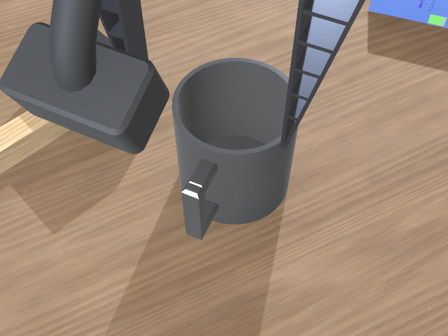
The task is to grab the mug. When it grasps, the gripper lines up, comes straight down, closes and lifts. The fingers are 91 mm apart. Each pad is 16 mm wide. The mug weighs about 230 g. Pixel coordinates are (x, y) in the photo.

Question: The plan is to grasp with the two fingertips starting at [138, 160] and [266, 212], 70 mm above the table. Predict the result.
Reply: It's held firmly, and lifts cleanly.
